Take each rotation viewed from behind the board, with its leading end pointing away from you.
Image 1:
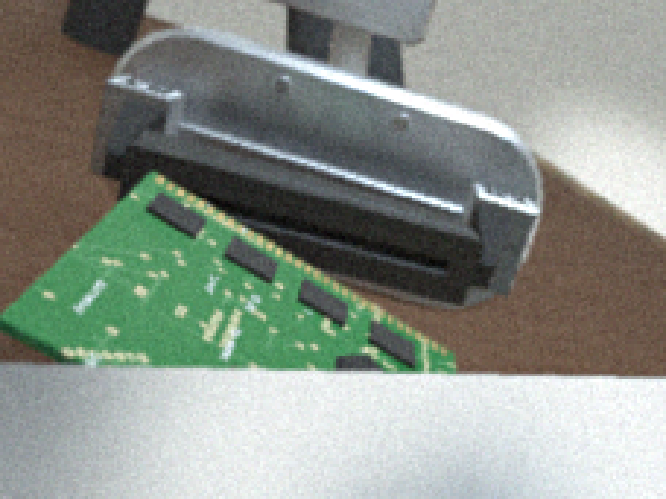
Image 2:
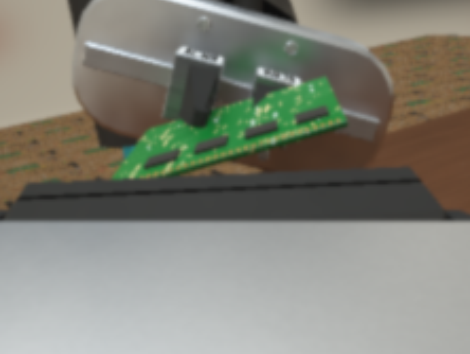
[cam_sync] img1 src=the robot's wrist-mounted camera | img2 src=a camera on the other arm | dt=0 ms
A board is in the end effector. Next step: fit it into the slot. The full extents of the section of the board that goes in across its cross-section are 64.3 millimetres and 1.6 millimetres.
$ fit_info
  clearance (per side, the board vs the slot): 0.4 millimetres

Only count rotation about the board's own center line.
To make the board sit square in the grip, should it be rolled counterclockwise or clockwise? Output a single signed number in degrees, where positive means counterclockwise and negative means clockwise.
+31
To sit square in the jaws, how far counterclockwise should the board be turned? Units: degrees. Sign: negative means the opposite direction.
+31
